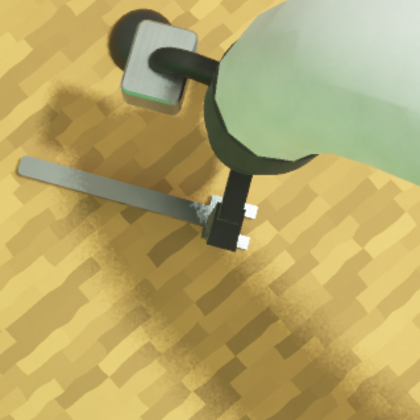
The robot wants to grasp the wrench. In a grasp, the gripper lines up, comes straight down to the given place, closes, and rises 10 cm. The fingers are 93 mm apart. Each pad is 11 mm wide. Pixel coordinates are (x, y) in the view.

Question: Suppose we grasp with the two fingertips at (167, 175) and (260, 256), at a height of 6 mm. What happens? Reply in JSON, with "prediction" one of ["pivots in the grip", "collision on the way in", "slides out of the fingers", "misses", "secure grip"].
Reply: {"prediction": "secure grip"}
